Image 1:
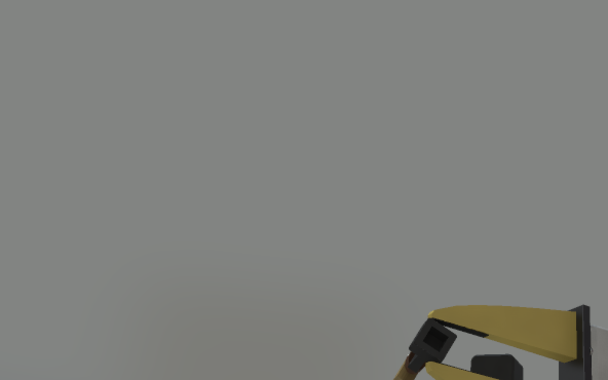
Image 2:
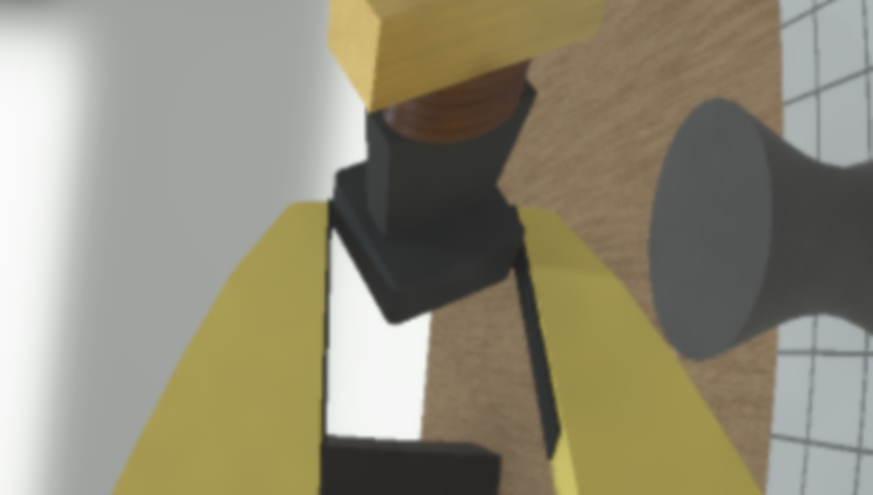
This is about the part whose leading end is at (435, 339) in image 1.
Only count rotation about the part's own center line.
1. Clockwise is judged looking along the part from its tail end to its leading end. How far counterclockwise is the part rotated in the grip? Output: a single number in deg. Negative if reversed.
+27
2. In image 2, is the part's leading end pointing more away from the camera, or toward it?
Away
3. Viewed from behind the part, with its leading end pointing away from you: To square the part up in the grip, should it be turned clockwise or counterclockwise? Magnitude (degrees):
27° clockwise
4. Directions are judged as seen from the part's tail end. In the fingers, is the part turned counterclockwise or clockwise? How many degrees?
27° counterclockwise
